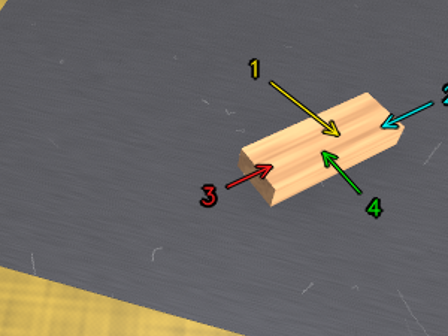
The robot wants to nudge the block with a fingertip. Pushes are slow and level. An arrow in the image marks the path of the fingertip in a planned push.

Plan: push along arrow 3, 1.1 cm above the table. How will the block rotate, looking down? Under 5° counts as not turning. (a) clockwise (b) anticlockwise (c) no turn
c
